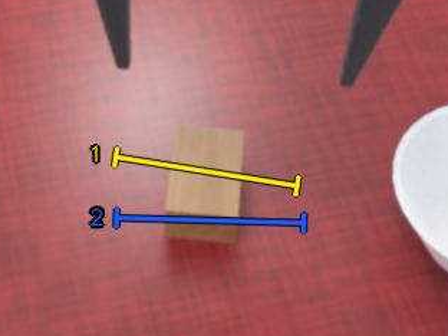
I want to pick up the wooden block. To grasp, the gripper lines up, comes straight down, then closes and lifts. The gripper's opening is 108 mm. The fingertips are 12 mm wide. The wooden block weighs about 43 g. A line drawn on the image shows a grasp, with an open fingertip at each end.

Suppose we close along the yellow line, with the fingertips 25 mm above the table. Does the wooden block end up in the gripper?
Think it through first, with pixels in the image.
Open fingertips: [115, 156] and [297, 185]
Way in: clear.
The fingers overlap it by 3 mm from their tips.
Width at the pads: 41 mm
Once gripped, the pads press on it about 5° from head-on.
Weight: about 43 g
Center of mass: [204, 182], 1 mm horizontally from the middle of where it's gripped
The pads can hold that.
Answer: Yes
